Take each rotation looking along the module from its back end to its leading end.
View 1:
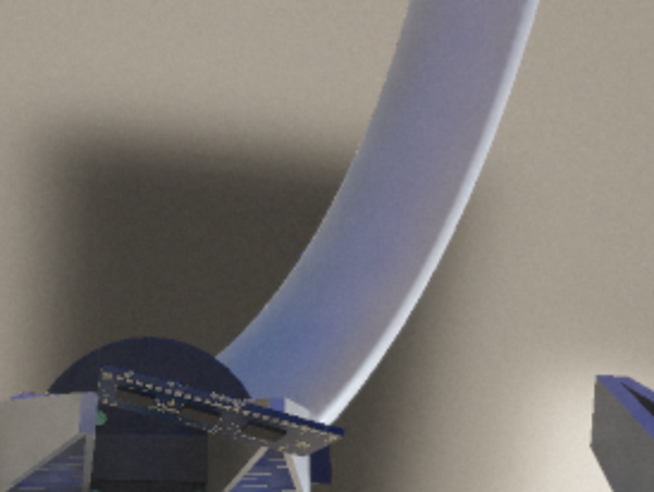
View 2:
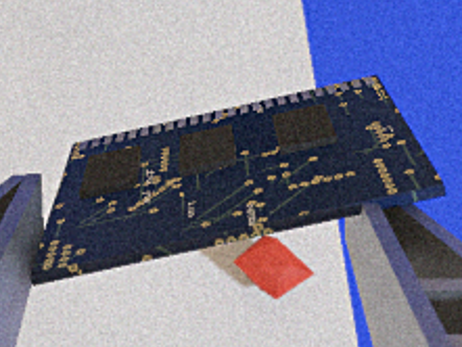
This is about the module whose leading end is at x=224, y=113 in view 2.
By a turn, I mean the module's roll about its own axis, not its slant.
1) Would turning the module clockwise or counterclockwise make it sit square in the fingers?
clockwise
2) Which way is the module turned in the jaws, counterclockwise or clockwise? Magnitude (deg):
counterclockwise, 13°
